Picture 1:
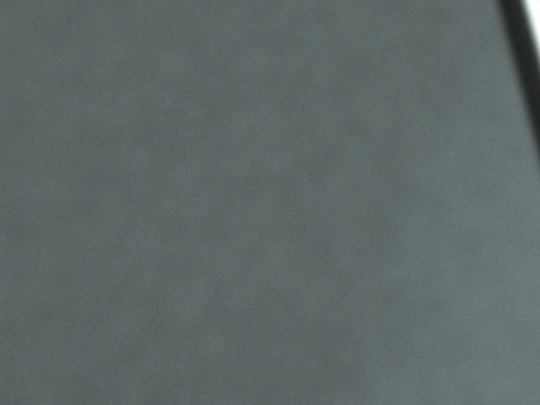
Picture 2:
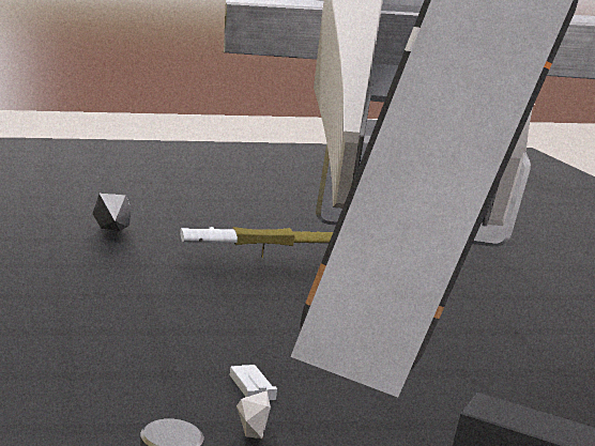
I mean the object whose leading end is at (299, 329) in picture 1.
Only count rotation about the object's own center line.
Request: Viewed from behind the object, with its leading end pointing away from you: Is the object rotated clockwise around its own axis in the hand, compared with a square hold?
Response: no

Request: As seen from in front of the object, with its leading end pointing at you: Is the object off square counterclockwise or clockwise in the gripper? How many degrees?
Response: clockwise, 12 degrees
